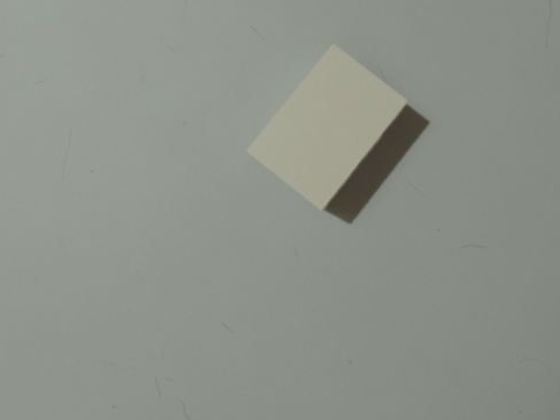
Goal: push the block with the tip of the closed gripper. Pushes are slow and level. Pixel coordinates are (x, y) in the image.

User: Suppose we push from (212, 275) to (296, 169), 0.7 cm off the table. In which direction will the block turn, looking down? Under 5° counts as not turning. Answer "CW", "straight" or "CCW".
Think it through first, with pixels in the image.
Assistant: In the image, it goes mostly up.
The center of mass is at (328, 129).
The push's line passes through the center of mass.
Pushing up, through the center of mass, slides it with almost no turn.
Answer: straight
